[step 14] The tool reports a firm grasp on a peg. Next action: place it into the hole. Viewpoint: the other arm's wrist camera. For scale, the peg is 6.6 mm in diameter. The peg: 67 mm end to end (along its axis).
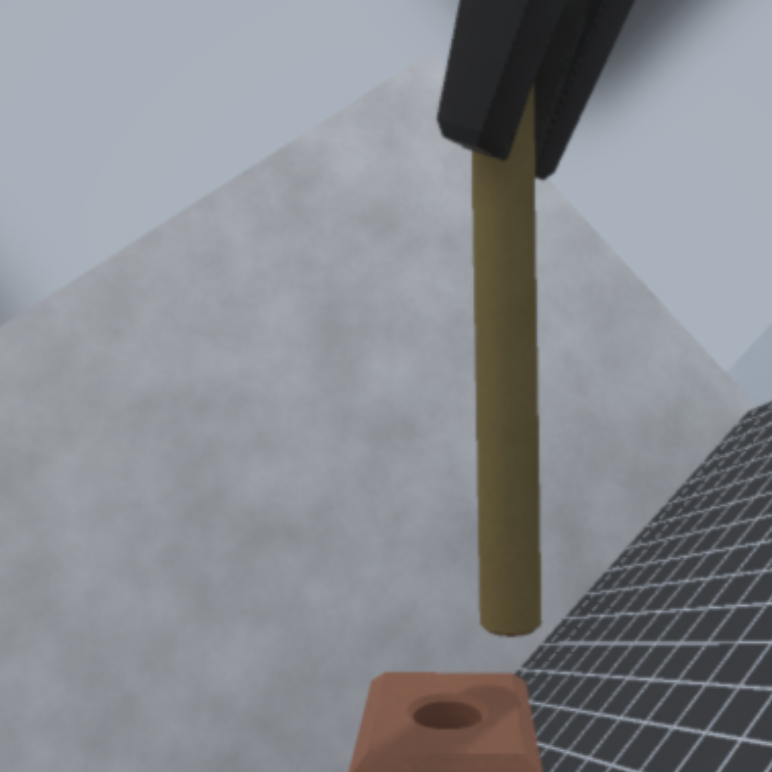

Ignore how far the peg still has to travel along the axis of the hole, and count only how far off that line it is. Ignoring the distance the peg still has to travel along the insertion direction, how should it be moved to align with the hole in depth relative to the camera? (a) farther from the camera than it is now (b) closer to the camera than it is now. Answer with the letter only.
b
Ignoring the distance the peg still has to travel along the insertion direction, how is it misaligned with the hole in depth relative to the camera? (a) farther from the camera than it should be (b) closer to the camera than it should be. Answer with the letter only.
a
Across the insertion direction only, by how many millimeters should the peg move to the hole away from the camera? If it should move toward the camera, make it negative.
-7.0 mm
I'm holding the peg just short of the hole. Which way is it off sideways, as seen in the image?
Right.
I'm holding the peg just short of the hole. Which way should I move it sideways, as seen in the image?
Left.
